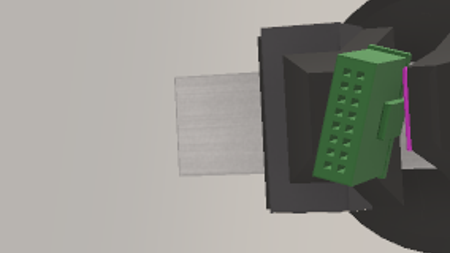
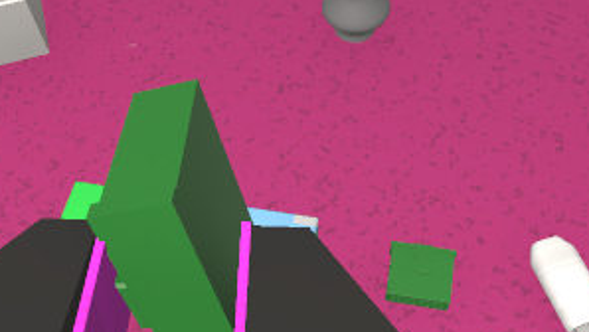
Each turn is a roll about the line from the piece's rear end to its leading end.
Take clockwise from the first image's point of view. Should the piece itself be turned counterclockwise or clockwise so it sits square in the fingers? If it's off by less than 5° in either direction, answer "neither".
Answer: Counterclockwise
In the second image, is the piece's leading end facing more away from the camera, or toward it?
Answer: Away
